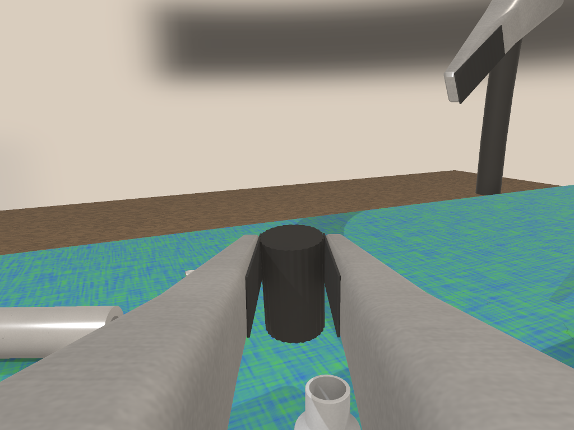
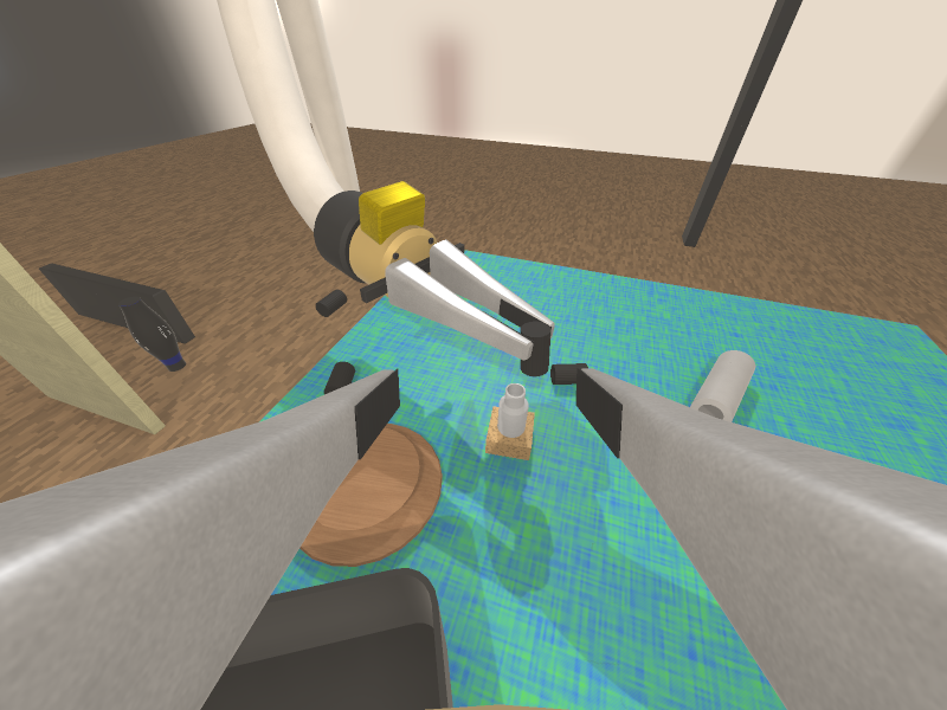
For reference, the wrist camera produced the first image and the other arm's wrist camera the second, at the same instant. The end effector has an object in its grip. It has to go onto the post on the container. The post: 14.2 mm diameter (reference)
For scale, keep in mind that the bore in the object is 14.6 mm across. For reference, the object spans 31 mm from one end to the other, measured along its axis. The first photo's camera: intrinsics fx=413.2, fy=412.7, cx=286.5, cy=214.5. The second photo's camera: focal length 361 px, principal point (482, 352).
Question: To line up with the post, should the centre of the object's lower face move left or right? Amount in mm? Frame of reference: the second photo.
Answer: 10 mm left

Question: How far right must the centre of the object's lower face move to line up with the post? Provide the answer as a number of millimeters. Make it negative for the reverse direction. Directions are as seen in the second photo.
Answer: -10
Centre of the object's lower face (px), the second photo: (534, 367)

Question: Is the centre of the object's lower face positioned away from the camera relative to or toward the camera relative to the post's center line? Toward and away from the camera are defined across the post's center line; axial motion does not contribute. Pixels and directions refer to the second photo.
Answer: Away

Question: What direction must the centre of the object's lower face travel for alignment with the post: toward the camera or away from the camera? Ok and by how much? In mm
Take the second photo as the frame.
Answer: 5 mm toward
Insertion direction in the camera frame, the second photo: [-0.02, 0.75, 0.66]
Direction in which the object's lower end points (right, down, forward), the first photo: [0.04, 0.93, 0.35]
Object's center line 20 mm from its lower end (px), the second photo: (535, 343)
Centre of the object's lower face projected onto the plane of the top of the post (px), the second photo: (531, 387)

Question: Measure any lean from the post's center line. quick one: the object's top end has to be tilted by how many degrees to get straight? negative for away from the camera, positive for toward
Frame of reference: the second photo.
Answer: +5°
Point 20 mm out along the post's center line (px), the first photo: (327, 330)
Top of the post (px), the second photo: (515, 390)

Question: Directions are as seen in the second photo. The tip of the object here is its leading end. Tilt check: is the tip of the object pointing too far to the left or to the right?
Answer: right

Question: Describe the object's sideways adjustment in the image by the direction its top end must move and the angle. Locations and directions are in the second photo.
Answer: Right, 6°
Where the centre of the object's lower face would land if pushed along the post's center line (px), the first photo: (296, 375)
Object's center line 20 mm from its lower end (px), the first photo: (292, 268)
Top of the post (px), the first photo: (327, 387)
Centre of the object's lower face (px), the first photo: (295, 324)
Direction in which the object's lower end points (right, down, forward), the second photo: [0.06, 0.81, 0.58]

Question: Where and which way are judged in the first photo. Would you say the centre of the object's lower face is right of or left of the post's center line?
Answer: Left

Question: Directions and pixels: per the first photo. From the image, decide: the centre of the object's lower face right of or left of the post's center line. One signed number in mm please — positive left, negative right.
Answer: 10
